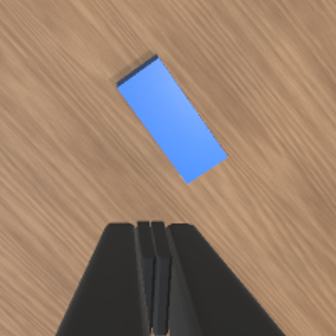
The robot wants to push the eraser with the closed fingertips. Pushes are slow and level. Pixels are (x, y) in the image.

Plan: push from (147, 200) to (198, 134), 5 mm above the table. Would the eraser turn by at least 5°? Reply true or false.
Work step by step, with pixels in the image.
In the image, it goes mostly up.
The center of mass is at (172, 119).
The push's line passes right of the center of mass.
Pushing up, right of the center of mass, turns it counterclockwise.
Answer: true
